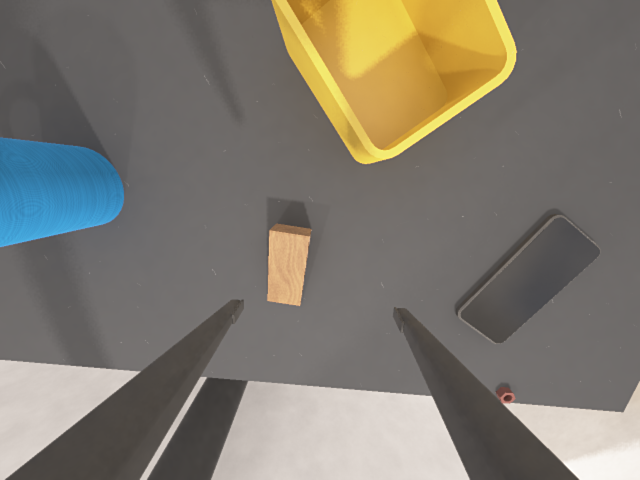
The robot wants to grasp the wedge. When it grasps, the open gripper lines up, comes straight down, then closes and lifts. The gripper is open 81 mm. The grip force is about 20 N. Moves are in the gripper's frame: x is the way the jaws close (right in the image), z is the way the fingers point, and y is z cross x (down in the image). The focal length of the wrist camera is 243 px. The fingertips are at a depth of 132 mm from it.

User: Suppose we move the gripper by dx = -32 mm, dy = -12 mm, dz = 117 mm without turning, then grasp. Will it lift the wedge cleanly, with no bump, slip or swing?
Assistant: Yes.
